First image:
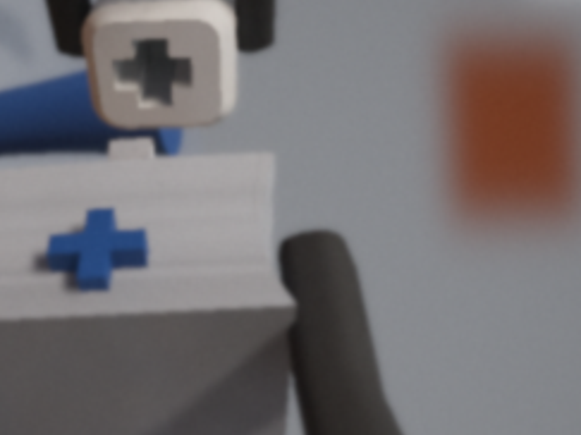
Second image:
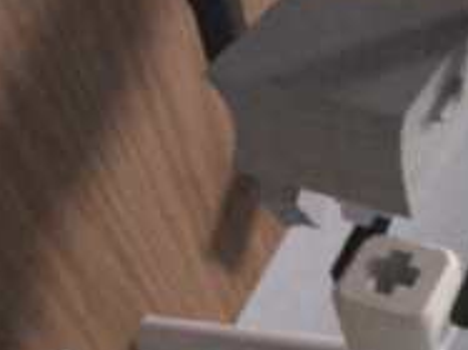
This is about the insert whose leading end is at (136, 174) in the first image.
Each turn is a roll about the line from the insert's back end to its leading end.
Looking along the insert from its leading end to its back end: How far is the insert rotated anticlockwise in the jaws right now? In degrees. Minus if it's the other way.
+22.1
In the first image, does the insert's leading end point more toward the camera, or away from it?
away
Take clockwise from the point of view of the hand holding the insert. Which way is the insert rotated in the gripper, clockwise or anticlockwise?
clockwise
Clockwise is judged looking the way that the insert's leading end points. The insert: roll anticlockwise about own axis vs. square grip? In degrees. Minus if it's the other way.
-22.1
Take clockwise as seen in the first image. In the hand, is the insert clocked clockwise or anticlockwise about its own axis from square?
clockwise
